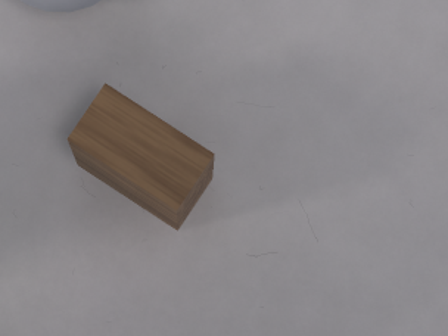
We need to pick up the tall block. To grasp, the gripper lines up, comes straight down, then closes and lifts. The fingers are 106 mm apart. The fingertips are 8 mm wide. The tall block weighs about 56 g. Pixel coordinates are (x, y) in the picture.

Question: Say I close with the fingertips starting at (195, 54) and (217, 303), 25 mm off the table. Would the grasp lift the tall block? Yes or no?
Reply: No
